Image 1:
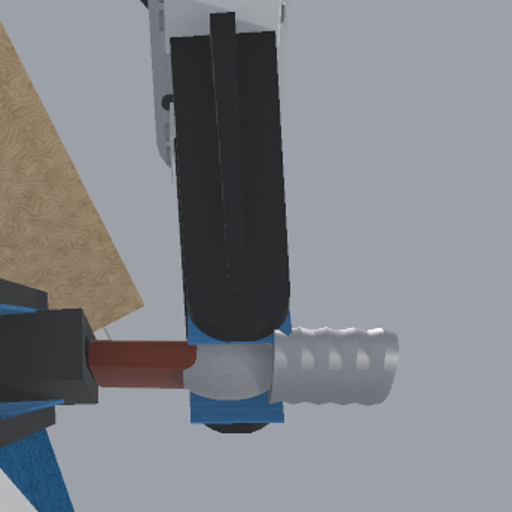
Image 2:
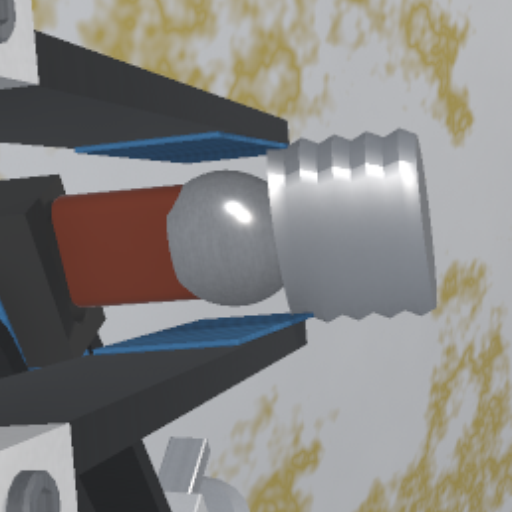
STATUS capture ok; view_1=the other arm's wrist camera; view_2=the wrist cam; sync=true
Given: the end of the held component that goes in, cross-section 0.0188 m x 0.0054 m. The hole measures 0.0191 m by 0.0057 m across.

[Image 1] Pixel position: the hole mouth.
[90, 359]

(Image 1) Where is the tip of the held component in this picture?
[94, 364]

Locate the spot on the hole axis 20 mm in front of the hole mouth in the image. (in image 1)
[191, 355]

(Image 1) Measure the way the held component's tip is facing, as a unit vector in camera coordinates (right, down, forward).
[-0.99, -0.01, 0.16]

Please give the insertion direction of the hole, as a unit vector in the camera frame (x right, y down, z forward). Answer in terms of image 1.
[-0.99, 0.04, 0.11]

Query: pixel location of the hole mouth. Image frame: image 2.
[67, 269]

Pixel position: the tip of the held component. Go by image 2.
[67, 252]

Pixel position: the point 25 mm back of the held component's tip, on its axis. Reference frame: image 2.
[220, 240]

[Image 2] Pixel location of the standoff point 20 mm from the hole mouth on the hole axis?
[186, 260]

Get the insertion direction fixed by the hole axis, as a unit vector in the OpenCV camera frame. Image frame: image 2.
[-0.96, 0.08, 0.25]

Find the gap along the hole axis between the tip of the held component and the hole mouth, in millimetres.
0.5

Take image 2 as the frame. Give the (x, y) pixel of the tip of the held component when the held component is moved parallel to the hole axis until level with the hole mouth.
[64, 253]

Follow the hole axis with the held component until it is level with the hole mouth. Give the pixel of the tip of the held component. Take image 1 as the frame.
[92, 364]

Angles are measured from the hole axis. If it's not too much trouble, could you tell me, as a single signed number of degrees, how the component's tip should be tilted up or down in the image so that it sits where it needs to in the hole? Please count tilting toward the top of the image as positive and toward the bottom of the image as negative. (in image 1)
-3.1°

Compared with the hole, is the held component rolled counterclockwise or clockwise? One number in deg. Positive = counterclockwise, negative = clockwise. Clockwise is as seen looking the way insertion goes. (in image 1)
-6.3

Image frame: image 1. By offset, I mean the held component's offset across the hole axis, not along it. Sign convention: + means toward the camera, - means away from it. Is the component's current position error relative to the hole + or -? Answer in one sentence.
The error is -.

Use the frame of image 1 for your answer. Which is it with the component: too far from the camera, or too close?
Too far from the camera, 2.5 mm.

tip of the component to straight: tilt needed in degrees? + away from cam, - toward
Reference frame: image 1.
-2.6°

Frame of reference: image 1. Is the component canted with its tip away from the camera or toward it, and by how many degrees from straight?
Tip away from the camera, 2.6°

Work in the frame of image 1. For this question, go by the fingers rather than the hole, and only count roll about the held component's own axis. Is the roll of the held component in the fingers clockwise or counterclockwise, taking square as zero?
Counterclockwise
